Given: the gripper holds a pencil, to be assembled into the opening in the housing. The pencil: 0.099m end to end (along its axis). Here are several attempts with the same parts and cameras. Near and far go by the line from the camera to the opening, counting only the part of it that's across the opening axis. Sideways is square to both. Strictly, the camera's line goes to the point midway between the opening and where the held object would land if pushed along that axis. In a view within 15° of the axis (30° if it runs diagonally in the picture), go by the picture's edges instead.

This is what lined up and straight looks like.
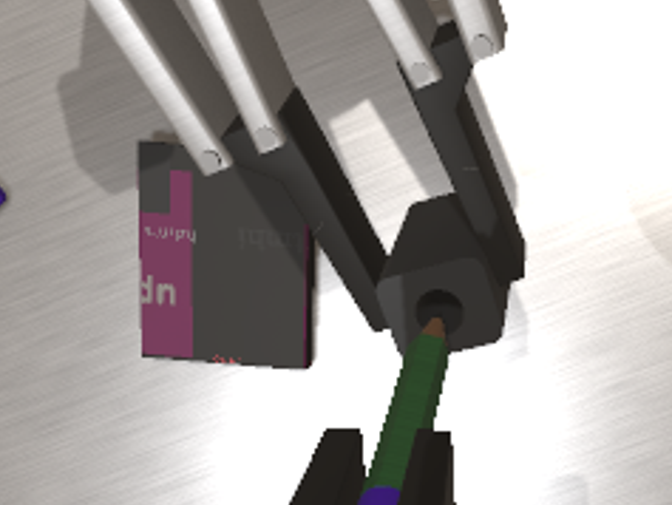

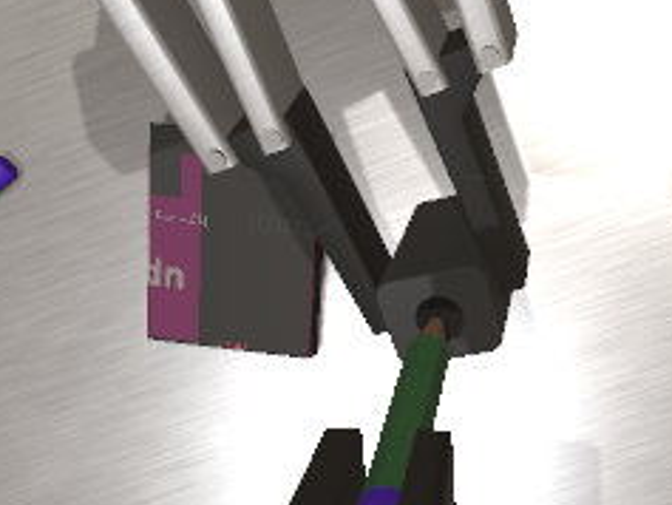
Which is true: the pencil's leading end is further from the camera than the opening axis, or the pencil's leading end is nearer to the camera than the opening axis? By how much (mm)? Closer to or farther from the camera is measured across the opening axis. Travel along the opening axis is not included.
Nearer, 1.4 mm
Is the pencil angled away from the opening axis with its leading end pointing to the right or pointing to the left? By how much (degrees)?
Left, 1°
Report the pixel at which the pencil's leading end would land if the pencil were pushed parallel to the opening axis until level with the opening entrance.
(439, 313)

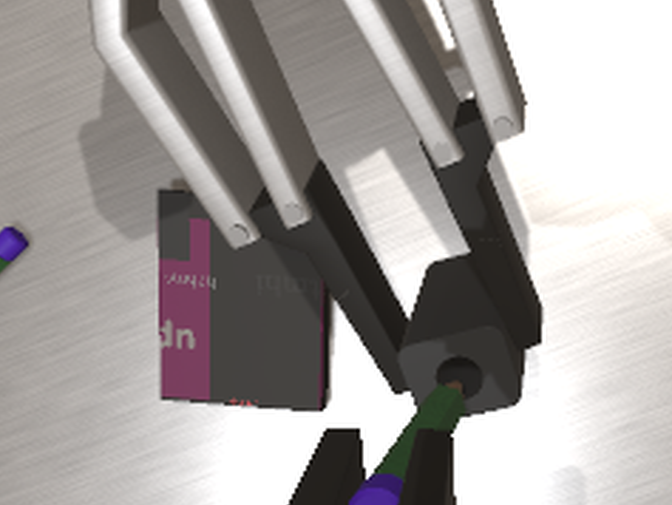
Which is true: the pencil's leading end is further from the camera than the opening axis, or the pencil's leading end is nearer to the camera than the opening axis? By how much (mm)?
Further, 0.3 mm
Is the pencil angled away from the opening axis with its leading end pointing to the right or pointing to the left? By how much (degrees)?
Right, 6°
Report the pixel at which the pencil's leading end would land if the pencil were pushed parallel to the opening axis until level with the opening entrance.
(460, 379)

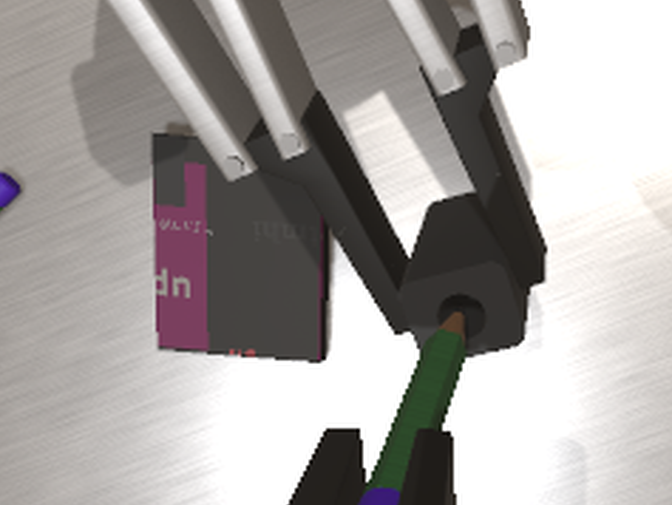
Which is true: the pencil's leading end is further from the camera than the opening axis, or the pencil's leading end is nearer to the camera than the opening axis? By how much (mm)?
Nearer, 2.9 mm
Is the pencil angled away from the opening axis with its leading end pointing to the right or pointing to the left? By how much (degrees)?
Right, 3°
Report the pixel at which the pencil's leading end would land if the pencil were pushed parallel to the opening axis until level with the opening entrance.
(461, 305)

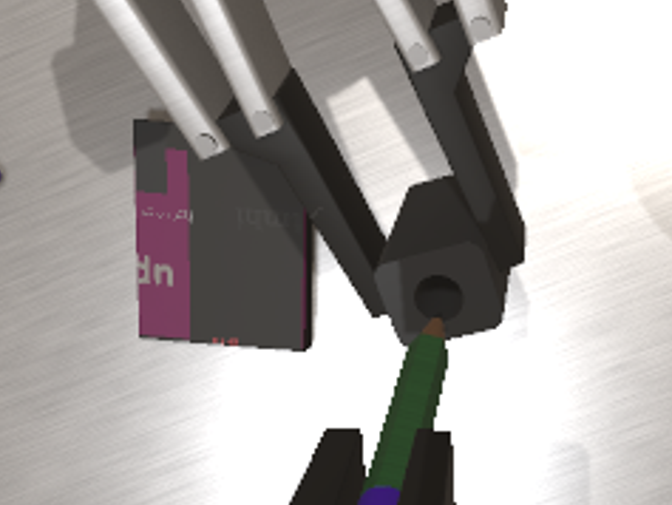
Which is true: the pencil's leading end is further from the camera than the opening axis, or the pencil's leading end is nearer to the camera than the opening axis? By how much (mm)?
Further, 3.9 mm
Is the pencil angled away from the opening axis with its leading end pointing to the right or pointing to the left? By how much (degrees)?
0°
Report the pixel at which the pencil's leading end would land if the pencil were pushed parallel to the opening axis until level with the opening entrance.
(439, 313)

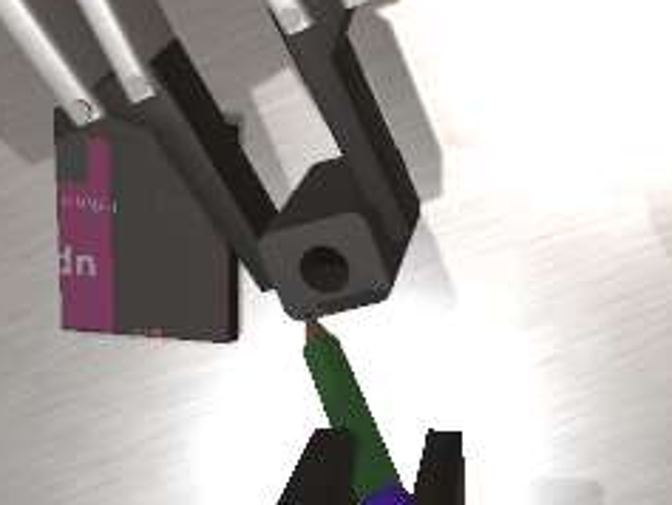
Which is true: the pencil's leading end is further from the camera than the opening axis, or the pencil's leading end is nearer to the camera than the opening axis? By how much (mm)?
Further, 9.9 mm
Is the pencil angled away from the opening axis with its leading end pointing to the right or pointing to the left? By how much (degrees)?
Left, 18°
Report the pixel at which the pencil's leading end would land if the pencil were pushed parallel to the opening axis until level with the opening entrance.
(311, 305)

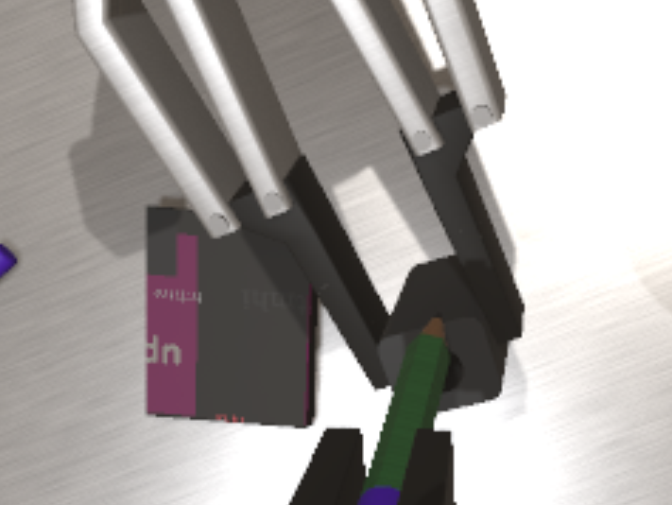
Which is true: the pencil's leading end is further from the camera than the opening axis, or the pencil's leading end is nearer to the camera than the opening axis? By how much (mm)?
Nearer, 14.5 mm
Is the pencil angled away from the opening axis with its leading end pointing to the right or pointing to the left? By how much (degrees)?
Left, 1°
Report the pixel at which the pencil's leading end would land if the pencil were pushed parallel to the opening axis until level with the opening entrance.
(439, 313)

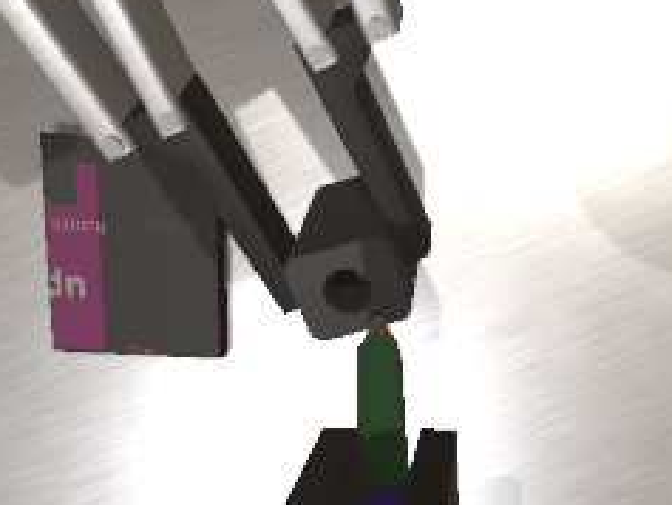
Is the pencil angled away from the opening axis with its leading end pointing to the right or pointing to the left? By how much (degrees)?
Left, 5°
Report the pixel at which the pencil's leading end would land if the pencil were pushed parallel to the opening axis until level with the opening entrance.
(382, 293)
